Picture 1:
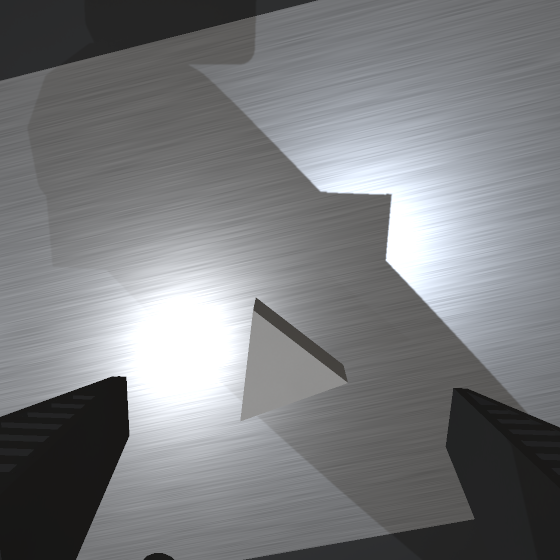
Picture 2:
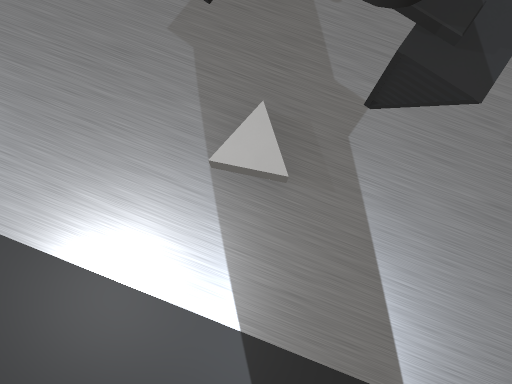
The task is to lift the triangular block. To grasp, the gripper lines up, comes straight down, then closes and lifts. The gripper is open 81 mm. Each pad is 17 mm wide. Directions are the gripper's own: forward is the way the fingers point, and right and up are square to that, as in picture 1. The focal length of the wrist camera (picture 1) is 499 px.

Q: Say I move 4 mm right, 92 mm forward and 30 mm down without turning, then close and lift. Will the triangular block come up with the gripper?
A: Yes
